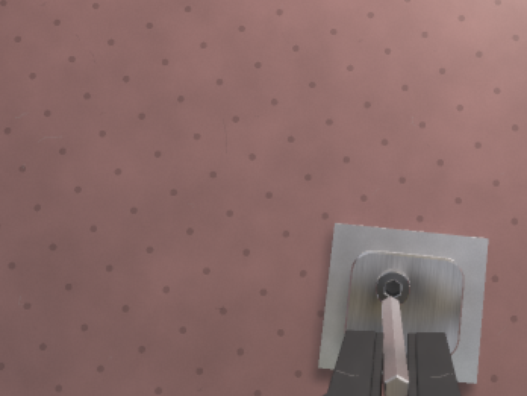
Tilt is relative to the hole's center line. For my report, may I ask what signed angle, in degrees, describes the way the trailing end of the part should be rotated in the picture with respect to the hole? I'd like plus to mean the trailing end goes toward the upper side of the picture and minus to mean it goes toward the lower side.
+10°
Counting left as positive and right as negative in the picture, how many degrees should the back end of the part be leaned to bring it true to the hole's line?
3°
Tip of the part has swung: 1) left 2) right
1
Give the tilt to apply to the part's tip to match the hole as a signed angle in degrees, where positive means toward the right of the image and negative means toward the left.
+3°
